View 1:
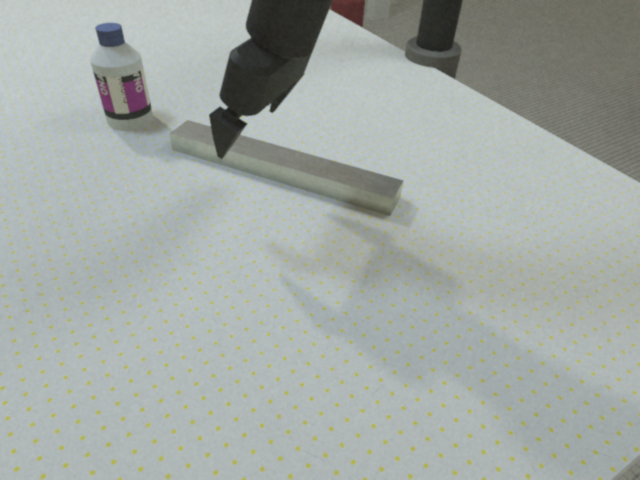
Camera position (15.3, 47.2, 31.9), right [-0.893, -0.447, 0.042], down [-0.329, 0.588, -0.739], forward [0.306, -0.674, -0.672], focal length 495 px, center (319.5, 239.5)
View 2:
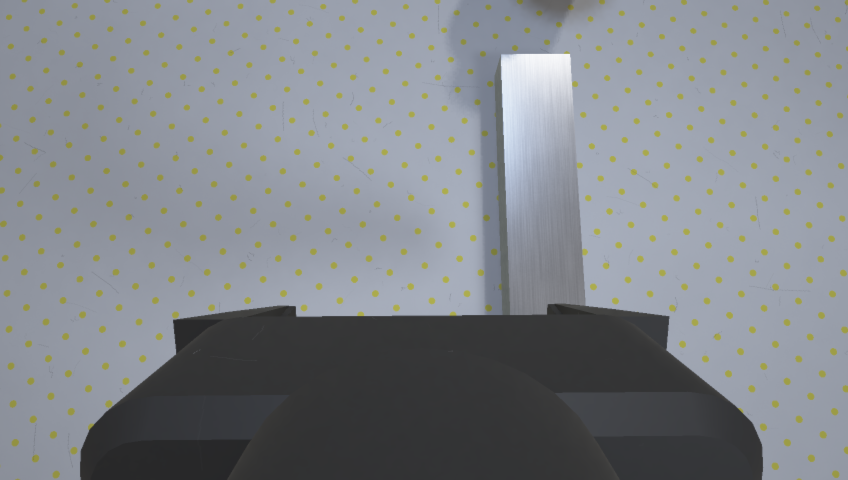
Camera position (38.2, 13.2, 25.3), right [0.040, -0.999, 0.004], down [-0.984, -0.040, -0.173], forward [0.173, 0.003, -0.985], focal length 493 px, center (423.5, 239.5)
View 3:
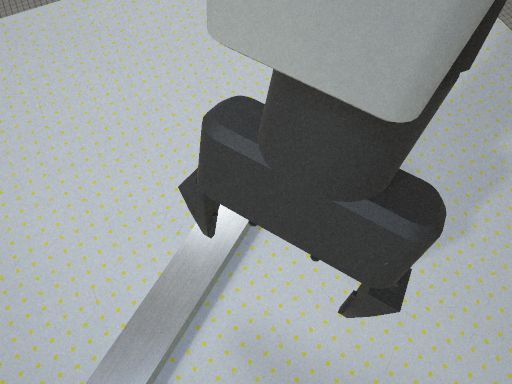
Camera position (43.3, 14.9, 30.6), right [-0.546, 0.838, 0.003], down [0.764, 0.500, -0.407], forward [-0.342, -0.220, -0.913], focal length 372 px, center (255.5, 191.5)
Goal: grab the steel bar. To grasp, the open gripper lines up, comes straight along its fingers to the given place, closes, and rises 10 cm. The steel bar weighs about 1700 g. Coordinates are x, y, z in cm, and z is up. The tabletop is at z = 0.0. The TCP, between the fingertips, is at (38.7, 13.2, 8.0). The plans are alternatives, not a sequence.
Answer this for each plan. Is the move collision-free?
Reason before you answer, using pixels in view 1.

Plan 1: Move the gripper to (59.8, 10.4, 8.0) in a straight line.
Path of the gripper's tip: (248, 132) to (99, 70)
Height above the table: 8.0 cm to 8.0 cm
After 19.4 cm, a finger hits the bottle at (136, 60).
Answer: No.

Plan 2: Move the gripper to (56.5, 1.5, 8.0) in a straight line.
Path of the gripper's tip: (248, 132) to (176, 50)
Height above the table: 8.0 cm to 8.0 cm
Nothing is in the way.
Answer: Yes.

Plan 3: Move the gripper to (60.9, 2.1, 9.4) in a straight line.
Path of the gripper's tip: (248, 132) to (141, 33)
Height above the table: 8.0 cm to 9.4 cm
After 23.3 cm, a finger hits the bottle at (119, 49).
Answer: No.

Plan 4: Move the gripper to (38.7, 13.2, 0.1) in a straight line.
Path of the gripper's tip: (248, 132) to (252, 199)
Height above the table: 8.0 cm to 0.1 cm
After 5.8 cm, a finger hits the steel bar at (273, 161).
Answer: No.
